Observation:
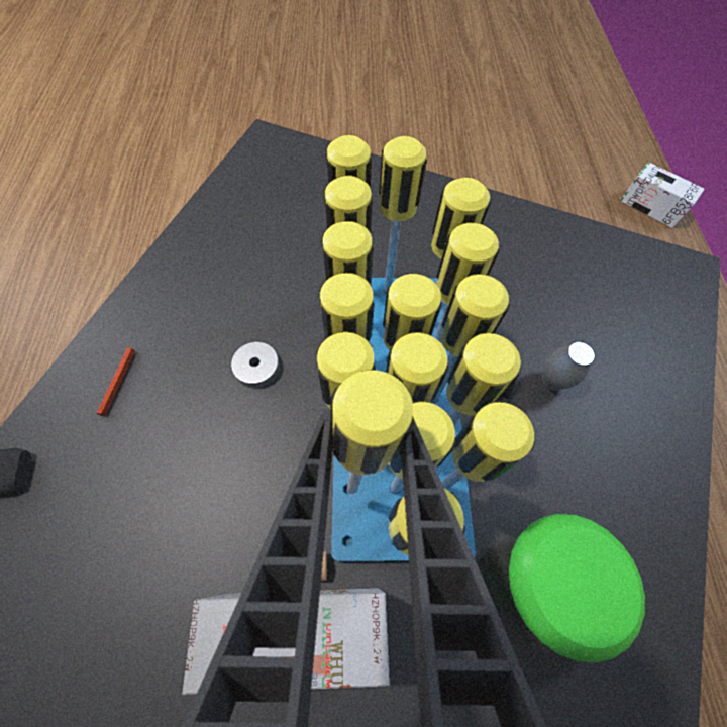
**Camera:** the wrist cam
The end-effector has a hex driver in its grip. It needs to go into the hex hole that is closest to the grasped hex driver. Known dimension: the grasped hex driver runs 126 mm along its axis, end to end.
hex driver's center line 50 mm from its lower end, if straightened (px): (352, 468)
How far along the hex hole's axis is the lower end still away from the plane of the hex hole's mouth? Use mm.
Can't tell exactly when looking along the axis: about 16 to 43 mm. A look from the side would help.
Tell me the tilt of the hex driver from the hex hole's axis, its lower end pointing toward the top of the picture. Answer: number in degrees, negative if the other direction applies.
0
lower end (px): (352, 489)
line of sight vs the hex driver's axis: 10°
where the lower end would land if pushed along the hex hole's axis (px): (352, 498)
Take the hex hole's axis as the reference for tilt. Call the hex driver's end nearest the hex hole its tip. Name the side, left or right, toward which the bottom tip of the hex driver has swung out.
left
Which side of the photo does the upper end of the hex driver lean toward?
The right.
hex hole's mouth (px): (348, 488)
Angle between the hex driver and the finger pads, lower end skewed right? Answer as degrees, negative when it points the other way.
-4
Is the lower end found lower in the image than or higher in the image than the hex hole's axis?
lower
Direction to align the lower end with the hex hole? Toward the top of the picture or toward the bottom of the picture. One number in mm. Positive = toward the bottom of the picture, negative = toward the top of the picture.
-5
